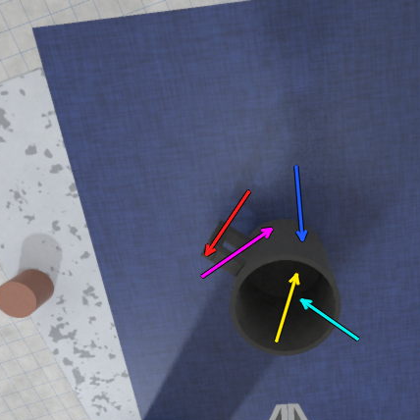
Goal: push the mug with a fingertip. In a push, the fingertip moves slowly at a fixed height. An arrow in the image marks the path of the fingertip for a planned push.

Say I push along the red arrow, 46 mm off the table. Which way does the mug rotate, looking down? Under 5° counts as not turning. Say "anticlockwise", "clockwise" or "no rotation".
anticlockwise
